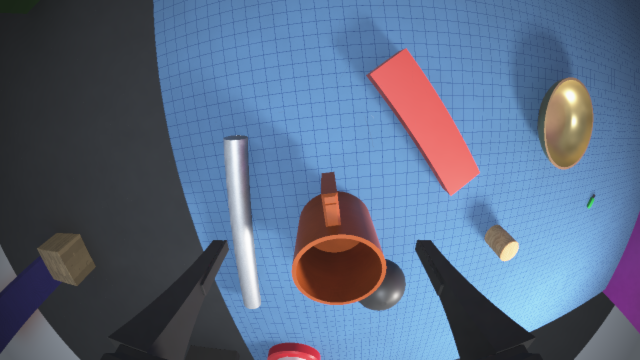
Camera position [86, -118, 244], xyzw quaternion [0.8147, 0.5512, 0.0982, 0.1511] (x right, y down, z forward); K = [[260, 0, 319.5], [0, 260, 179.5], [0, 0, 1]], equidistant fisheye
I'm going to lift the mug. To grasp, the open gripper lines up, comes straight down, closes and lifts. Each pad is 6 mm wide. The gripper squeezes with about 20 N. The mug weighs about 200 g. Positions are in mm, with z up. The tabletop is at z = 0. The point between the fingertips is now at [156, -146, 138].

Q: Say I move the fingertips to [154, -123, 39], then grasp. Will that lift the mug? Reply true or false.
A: false

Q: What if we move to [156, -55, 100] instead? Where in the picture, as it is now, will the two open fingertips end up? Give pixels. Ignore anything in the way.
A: [382, 160] and [510, 163]

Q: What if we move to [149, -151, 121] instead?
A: [223, 219] and [395, 220]

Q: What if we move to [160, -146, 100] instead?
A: [249, 216] and [399, 216]

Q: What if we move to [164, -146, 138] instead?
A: [235, 255] and [418, 254]
